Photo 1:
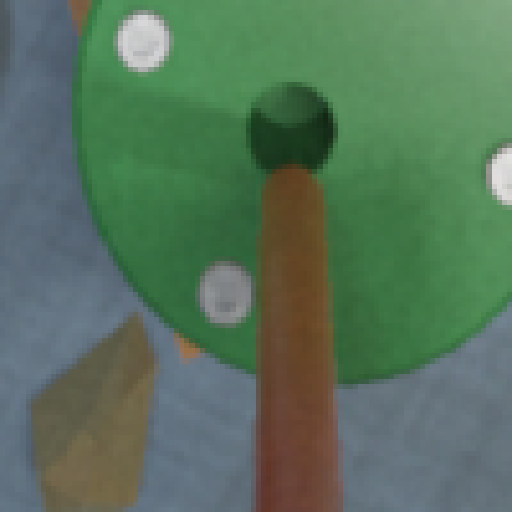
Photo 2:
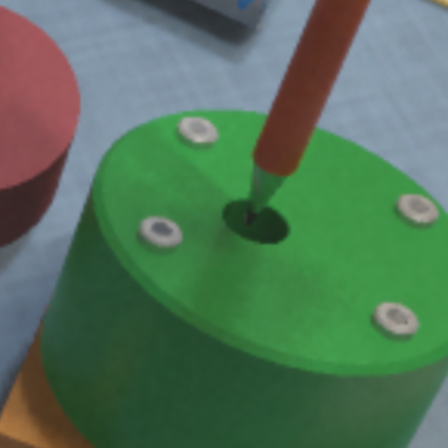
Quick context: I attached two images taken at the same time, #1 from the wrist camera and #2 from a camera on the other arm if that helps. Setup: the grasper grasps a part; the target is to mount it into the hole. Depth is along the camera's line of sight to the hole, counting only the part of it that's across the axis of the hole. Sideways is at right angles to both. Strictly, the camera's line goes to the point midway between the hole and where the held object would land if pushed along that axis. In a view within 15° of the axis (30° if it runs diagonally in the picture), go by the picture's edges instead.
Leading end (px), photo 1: (291,166)
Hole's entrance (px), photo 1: (291,131)
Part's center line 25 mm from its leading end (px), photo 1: (292,237)
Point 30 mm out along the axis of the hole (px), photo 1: (292,213)
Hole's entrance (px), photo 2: (255,220)
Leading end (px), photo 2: (247,224)
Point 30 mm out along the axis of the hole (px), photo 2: (320,69)
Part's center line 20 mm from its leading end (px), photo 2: (290,124)
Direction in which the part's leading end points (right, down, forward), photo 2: [-0.16, 0.75, 0.64]
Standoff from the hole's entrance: 1 mm
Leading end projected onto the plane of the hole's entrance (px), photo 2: (245,229)
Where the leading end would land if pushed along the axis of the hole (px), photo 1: (291,163)

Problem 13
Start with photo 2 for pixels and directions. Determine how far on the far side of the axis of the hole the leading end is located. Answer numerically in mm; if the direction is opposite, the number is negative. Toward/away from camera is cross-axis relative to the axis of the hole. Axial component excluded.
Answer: -3

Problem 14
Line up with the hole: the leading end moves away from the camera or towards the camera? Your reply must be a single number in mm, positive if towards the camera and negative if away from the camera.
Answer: -3

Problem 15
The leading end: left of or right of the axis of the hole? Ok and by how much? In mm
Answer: 1 mm left

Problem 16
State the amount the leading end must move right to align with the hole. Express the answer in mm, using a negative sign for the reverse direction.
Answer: 1
